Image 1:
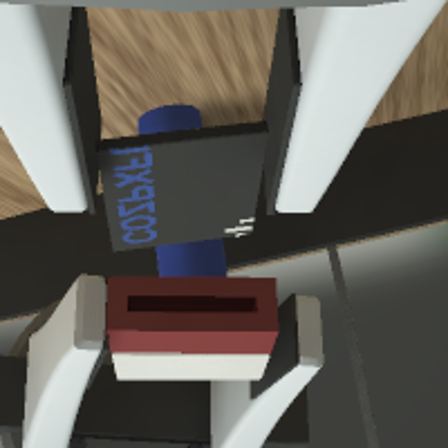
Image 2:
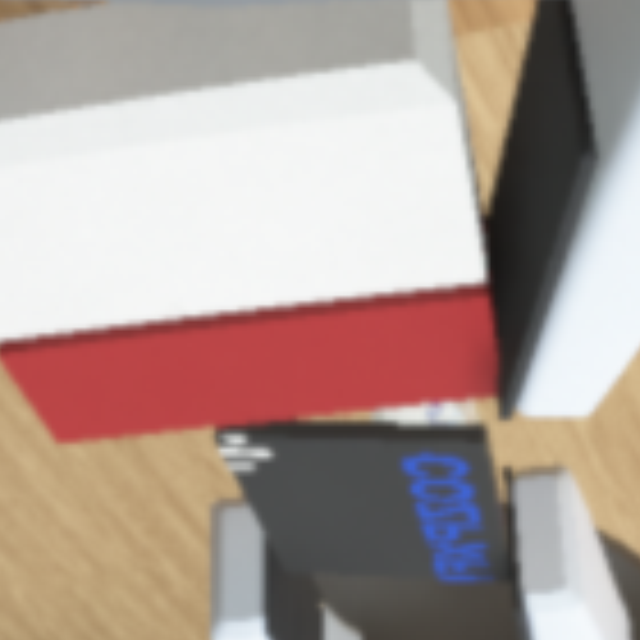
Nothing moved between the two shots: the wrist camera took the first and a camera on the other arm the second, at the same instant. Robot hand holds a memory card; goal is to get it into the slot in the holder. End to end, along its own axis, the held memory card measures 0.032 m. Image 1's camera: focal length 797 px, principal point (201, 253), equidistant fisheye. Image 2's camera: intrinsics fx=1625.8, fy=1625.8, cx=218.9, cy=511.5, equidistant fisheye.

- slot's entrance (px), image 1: (192, 303)
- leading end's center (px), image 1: (181, 238)
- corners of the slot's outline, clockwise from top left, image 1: (127, 295), (256, 296), (257, 312), (127, 311)
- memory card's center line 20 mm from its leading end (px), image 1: (182, 179)
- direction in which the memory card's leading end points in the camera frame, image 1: [-0.02, 0.42, 0.91]
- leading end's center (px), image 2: (347, 430)
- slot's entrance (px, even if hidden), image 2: (274, 353)
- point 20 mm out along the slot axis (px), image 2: (320, 468)
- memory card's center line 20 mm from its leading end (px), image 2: (381, 522)
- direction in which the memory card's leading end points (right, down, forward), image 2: [-0.23, -0.41, -0.88]
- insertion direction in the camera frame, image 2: [-0.23, -0.41, -0.89]
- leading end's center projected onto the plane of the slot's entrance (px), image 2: (303, 305)
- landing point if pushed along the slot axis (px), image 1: (180, 285)
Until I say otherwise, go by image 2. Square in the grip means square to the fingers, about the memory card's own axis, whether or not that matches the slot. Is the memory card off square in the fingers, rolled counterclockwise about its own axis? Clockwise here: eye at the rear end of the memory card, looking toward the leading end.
yes
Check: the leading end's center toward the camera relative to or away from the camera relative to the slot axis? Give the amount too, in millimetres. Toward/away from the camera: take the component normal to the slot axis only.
3.1 mm away
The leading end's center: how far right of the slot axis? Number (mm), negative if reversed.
3.3
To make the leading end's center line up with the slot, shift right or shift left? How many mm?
3.3 mm left
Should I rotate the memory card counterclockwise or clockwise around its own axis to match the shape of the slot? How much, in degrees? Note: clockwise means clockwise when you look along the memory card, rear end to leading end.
8 degrees clockwise
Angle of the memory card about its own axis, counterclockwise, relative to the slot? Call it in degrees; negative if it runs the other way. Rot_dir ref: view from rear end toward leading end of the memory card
8
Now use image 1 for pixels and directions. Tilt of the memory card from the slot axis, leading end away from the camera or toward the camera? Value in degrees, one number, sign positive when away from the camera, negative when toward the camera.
0
